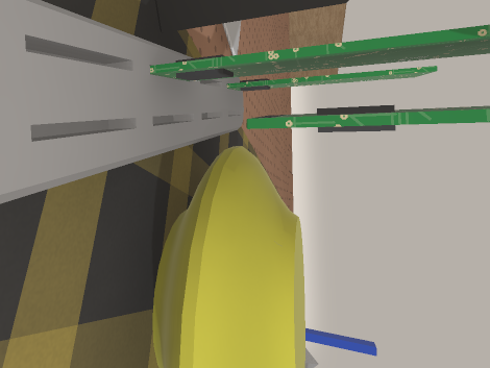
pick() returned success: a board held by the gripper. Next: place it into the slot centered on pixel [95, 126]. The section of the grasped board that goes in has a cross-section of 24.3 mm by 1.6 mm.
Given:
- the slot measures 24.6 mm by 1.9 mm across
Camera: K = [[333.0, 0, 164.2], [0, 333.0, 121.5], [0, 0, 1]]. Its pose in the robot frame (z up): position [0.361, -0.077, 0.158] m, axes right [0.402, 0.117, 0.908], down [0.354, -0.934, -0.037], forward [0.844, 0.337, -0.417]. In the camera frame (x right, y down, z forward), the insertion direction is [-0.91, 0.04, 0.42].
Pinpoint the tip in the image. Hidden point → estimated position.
(258, 121)
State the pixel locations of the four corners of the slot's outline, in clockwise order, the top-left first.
(30, 124), (135, 117), (136, 128), (31, 141)
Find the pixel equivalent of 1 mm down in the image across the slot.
6.7
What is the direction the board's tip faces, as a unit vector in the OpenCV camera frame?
[-0.91, 0.04, 0.42]
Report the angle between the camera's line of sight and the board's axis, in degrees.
81
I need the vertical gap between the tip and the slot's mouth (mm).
20.2
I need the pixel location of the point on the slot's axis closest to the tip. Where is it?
(228, 122)
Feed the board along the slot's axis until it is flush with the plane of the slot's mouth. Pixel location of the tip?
(161, 124)
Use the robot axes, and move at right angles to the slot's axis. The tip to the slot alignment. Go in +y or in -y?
-y
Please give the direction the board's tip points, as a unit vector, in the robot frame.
[0.00, 0.00, -1.00]
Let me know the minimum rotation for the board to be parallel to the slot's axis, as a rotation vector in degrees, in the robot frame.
[0, 0, 0]
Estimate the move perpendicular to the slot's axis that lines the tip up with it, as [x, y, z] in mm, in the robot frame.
[-21.7, -8.4, 0.0]
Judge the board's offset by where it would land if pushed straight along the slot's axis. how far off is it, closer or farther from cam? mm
farther, 23.3 mm
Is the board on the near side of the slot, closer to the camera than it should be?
No
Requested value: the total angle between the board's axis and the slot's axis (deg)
0
